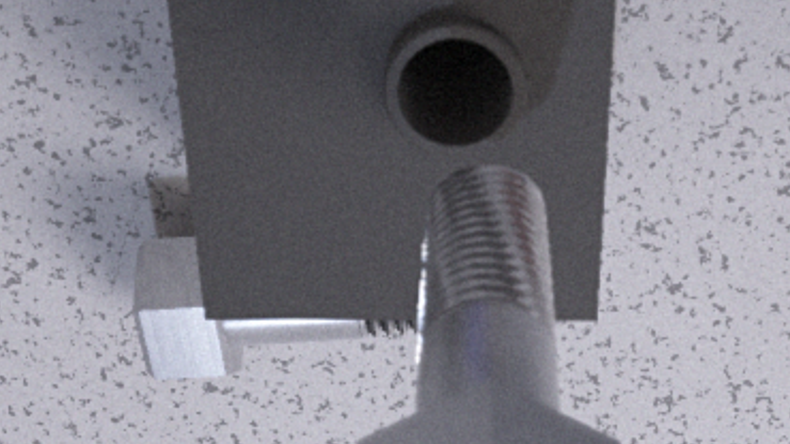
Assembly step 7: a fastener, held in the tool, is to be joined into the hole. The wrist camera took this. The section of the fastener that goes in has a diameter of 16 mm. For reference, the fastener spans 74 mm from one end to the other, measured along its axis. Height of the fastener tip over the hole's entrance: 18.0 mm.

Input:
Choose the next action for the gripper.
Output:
Move the fastener 4 mm left and 9 mm closer to the camera. Then guide it straight in.
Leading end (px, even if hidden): (486, 213)
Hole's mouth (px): (455, 93)
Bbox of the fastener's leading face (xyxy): [432, 164, 540, 260]
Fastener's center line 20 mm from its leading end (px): (486, 290)
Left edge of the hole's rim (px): (397, 92)
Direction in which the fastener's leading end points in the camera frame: [0.00, -0.54, 0.84]
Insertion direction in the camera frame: [0.00, -0.54, 0.84]
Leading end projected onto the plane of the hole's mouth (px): (485, 154)
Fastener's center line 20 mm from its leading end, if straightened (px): (486, 290)
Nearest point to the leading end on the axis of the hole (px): (453, 148)
